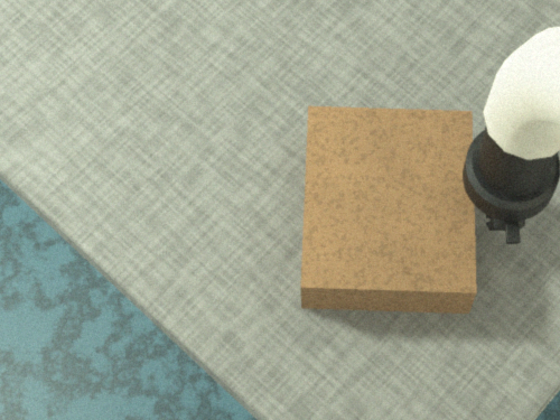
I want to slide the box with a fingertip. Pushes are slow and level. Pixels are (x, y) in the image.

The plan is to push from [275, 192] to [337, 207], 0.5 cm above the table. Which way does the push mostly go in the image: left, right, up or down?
right

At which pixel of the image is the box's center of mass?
[387, 208]

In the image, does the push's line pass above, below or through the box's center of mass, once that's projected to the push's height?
Through it

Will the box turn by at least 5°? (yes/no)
no
